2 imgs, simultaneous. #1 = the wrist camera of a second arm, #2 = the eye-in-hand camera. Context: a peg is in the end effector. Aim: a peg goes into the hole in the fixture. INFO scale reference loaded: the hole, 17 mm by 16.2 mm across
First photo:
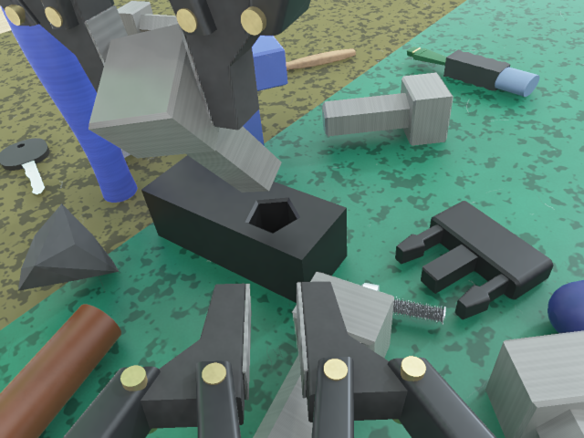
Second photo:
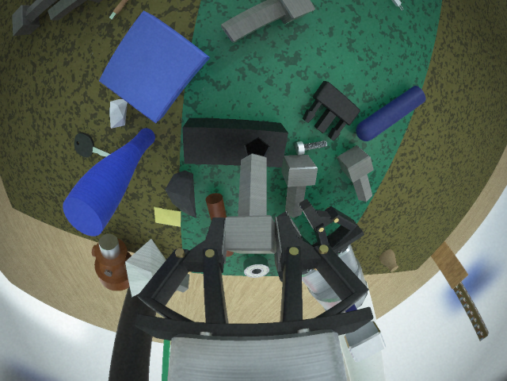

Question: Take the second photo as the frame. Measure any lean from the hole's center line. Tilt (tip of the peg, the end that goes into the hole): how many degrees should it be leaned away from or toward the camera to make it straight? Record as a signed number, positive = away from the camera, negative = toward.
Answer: 31°
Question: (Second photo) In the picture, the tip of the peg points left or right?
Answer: right
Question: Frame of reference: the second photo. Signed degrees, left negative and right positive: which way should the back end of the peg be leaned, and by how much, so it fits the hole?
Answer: +13°
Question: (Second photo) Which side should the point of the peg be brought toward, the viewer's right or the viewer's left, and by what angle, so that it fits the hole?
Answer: The viewer's left, 13°
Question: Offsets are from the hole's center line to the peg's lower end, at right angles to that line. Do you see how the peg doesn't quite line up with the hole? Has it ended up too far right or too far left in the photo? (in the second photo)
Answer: It's ended up too far left.
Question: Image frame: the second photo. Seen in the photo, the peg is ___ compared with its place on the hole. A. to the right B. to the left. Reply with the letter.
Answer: B
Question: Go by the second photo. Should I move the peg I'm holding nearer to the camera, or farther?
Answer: I should move it farther.
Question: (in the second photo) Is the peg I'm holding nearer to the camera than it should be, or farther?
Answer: It's nearer than it should be.
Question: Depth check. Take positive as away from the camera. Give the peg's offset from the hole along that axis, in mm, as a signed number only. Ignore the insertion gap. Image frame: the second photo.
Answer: -1.6
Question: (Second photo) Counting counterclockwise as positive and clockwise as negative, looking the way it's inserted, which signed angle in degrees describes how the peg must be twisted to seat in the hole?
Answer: -19°
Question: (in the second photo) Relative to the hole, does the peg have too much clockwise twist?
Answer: No.
